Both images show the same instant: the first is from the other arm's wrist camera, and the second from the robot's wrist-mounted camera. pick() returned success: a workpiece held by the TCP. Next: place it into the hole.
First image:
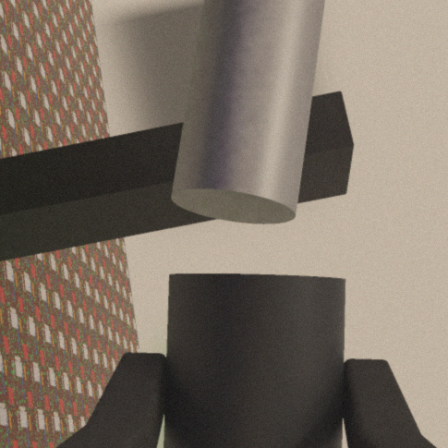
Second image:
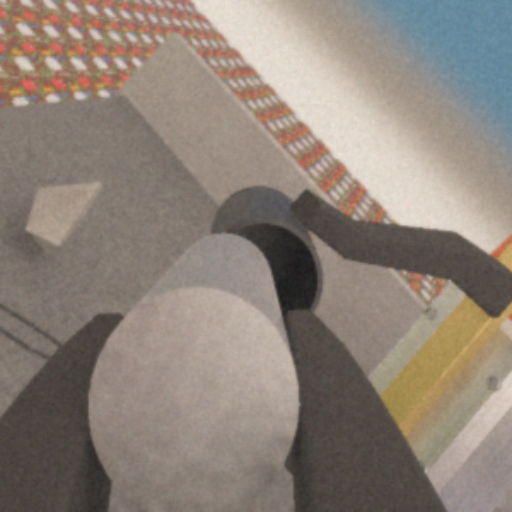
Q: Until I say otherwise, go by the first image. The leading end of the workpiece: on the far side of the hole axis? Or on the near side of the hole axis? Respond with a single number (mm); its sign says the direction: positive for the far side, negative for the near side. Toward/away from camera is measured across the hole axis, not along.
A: 9

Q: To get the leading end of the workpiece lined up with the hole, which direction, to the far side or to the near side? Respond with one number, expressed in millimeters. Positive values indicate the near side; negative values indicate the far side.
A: 9

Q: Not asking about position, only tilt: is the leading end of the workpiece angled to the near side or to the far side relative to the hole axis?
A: Near side

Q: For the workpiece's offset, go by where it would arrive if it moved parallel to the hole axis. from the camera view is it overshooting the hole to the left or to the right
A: to the left

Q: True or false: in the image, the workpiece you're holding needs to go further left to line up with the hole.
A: False

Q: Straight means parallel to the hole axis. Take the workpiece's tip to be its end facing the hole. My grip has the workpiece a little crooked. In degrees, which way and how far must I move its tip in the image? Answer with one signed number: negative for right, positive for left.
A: -7°

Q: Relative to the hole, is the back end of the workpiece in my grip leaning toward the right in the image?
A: Yes
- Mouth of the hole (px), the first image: (257, 277)
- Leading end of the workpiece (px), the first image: (233, 207)
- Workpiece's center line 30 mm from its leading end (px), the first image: (256, 57)
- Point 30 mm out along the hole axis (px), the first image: (261, 105)
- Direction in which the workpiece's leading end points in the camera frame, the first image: [-0.14, 0.98, -0.16]
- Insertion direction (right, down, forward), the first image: [-0.03, 1.00, -0.05]
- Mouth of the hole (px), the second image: (263, 279)
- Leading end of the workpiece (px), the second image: (222, 286)
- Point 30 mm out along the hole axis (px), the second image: (267, 325)
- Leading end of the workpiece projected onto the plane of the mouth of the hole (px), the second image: (224, 269)
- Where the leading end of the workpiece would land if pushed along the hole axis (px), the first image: (231, 278)
